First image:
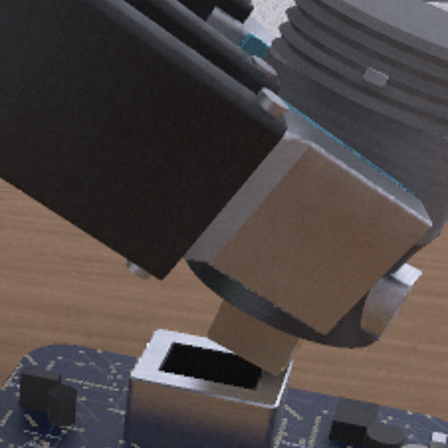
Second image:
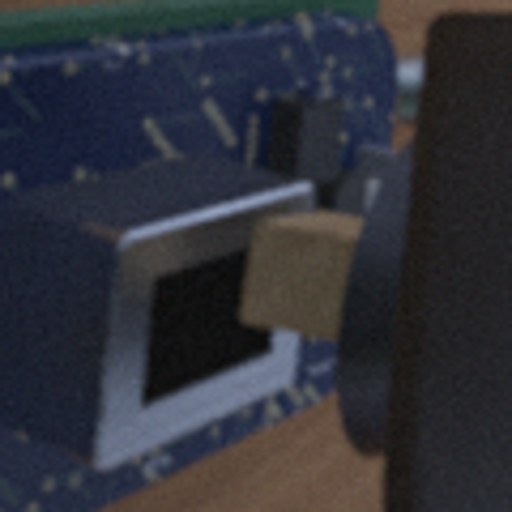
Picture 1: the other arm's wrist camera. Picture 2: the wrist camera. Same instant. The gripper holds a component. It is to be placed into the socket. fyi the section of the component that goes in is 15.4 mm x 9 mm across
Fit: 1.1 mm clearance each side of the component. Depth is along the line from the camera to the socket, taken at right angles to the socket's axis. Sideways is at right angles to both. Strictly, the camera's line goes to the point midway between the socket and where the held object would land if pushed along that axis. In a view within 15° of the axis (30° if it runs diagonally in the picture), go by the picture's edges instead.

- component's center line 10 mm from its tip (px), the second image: [378, 281]
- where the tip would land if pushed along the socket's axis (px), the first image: [247, 359]
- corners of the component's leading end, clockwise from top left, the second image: [255, 222], [313, 212], [300, 299], [240, 318]
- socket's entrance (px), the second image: [216, 317]
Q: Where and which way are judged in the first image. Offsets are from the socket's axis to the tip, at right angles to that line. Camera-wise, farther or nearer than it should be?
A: Farther
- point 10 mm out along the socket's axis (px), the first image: [220, 317]
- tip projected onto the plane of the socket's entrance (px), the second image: [260, 256]
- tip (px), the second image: [279, 262]
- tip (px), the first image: [249, 349]
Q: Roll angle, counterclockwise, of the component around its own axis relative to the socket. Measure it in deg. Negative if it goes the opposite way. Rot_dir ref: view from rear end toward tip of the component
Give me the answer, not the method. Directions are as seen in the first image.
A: -11
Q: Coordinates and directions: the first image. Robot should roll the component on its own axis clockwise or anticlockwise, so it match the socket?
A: anticlockwise
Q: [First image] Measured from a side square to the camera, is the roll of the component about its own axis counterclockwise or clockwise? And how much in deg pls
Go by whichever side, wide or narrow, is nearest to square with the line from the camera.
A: 8 deg clockwise
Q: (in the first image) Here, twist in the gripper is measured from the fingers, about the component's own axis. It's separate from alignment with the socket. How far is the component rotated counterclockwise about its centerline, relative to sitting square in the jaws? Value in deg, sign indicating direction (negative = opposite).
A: -26
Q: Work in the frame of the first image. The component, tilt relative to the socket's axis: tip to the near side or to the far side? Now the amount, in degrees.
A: 0 deg
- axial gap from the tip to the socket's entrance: 2.3 mm
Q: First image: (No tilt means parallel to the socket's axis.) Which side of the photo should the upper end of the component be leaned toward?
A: The left.
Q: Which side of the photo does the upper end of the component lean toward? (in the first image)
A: The right.
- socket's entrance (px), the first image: [213, 365]
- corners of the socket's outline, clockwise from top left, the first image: [174, 343], [265, 360], [254, 388], [160, 370]
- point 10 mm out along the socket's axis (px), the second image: [301, 349]
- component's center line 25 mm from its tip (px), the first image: [309, 233]
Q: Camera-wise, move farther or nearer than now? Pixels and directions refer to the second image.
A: Nearer
